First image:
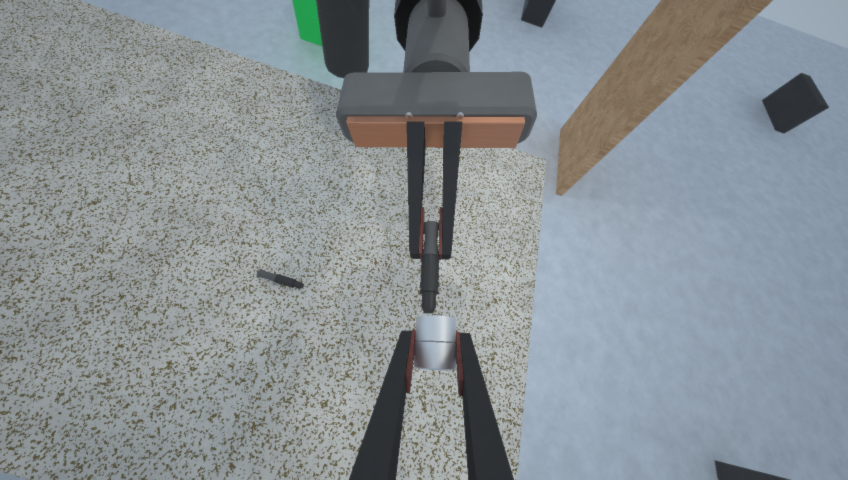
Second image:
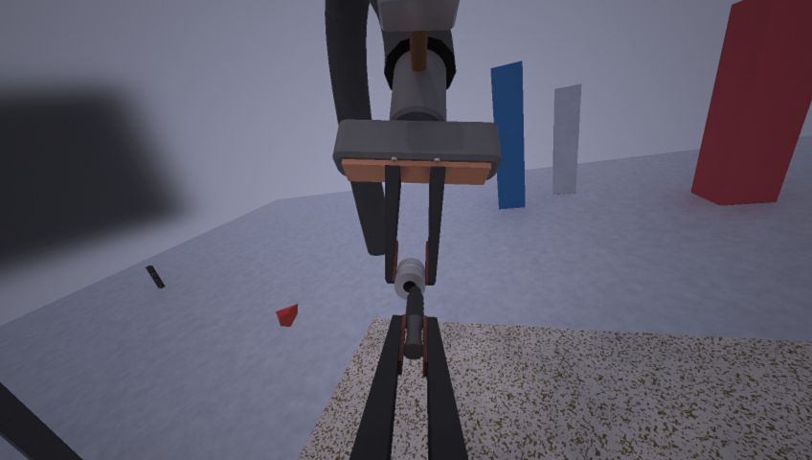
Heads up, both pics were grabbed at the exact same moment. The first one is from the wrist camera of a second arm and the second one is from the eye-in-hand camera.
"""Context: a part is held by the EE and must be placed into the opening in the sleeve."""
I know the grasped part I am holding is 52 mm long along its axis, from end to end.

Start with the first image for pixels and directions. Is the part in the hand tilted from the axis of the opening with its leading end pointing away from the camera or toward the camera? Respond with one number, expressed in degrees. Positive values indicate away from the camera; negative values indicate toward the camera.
-2.9
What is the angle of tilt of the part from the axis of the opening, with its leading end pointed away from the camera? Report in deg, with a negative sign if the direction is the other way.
-2.9
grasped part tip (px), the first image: [428, 312]
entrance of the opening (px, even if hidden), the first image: [435, 317]
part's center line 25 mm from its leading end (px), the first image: [430, 267]
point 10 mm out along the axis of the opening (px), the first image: [436, 298]
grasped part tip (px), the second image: [415, 289]
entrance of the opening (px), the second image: [409, 286]
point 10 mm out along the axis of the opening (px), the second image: [409, 295]
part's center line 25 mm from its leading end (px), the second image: [414, 314]
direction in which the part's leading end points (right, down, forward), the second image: [0.05, -0.37, 0.93]
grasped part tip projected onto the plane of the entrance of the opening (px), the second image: [415, 287]
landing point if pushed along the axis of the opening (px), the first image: [428, 317]
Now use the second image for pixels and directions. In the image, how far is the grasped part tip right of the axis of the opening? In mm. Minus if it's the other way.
+3.9
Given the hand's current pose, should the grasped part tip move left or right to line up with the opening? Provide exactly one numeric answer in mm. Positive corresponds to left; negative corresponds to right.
+3.9
